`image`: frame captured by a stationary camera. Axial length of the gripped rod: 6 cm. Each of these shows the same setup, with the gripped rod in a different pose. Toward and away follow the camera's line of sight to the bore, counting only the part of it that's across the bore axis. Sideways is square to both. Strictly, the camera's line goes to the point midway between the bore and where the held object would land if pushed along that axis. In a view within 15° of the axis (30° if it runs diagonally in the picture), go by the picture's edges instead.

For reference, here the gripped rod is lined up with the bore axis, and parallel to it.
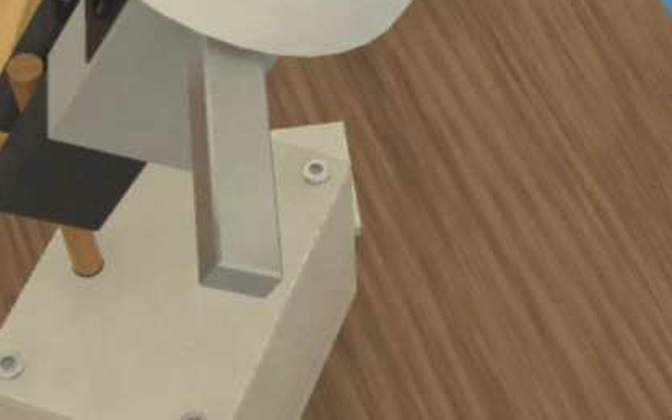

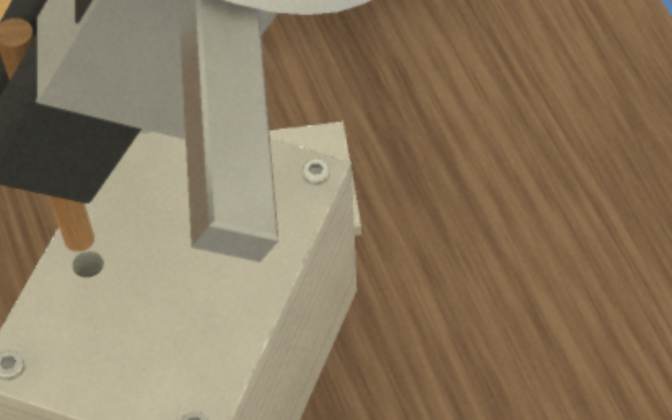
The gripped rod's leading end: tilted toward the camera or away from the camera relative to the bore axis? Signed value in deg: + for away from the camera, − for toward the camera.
0
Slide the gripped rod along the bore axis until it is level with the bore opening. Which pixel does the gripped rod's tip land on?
(87, 264)
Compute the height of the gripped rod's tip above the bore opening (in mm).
9.0

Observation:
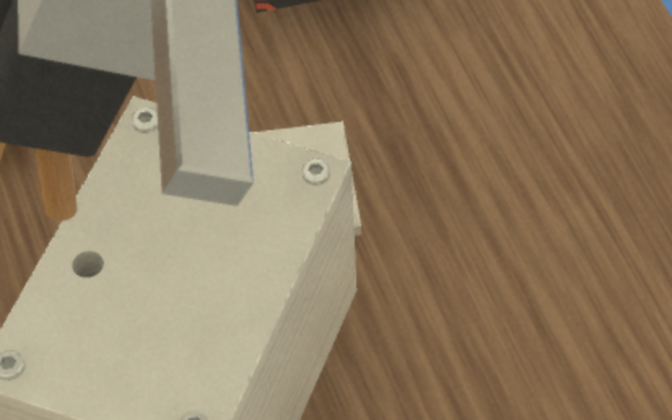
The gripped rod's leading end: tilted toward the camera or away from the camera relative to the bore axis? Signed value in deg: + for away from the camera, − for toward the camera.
-1
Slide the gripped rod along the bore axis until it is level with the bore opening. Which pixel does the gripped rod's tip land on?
(80, 265)
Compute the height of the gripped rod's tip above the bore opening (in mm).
19.9

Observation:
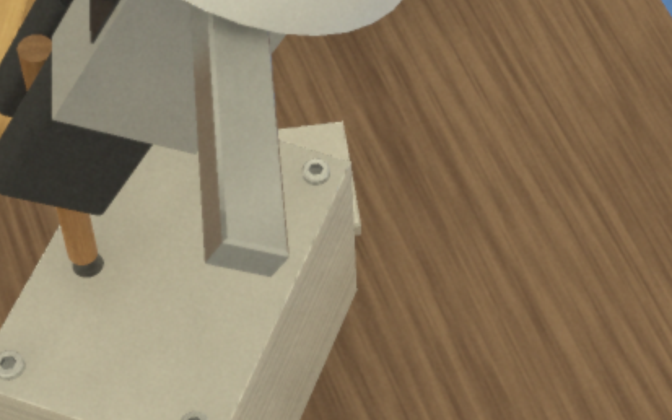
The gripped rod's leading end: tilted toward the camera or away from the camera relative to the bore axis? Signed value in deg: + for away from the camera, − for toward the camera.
0
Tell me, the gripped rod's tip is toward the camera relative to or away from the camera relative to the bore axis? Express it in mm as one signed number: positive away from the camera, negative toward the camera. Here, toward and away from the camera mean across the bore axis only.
1.1
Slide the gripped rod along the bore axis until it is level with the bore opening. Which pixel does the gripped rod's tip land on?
(85, 260)
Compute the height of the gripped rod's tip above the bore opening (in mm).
2.7

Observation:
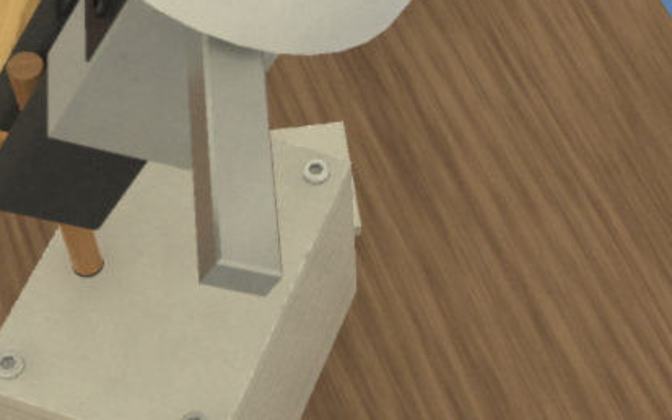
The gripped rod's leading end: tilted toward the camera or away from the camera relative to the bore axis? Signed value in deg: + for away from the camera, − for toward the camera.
0
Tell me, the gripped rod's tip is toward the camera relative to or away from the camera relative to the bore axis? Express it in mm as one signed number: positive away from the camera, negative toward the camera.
0.0
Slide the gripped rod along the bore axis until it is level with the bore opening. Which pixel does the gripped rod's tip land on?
(87, 264)
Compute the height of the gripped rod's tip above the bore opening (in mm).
0.6

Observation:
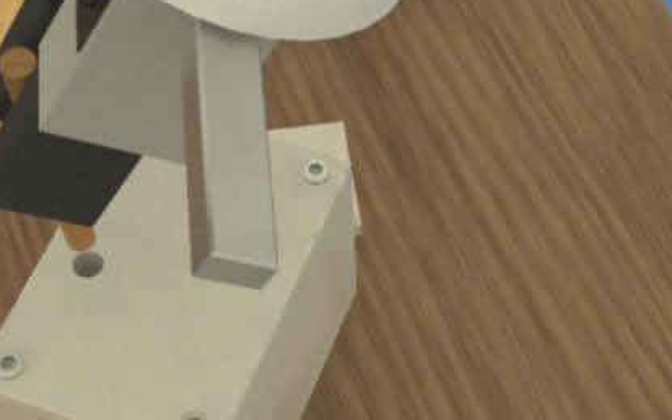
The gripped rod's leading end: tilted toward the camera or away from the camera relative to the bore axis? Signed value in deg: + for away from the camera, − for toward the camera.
5
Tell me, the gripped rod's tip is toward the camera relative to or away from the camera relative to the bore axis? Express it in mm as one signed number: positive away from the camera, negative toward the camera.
1.5
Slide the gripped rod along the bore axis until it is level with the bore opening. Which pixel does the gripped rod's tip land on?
(87, 257)
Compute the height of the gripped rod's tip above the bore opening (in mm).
6.9

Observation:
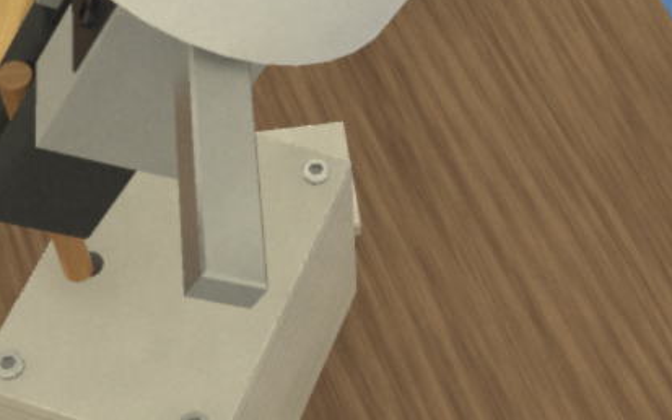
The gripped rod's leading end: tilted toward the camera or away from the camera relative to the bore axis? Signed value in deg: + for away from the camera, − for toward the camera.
0
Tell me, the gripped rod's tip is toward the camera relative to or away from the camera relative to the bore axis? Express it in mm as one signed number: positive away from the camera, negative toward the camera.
-0.6
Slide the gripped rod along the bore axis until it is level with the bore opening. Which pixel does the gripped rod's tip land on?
(78, 270)
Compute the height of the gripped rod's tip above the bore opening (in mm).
0.1

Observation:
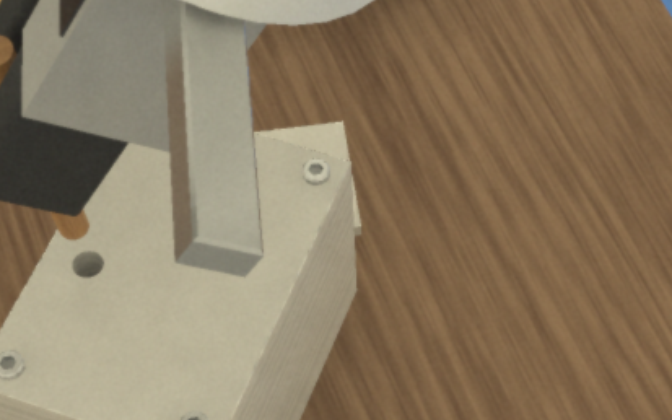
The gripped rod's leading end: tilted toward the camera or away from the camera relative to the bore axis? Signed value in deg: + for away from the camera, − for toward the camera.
5
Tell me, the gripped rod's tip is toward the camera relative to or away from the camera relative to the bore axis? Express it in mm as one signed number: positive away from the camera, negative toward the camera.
2.0
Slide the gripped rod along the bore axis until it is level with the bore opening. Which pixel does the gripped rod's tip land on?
(83, 256)
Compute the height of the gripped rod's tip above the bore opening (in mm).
10.6
